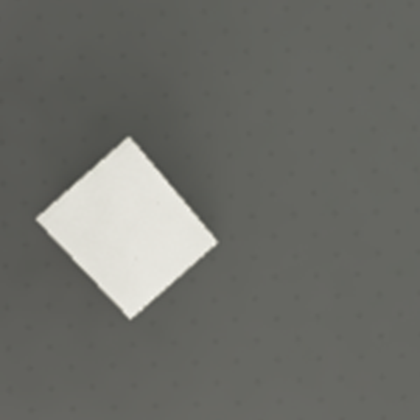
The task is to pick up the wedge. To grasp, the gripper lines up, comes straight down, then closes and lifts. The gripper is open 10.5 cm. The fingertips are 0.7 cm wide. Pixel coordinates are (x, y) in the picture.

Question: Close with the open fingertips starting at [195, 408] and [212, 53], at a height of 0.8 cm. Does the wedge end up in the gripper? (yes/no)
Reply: no
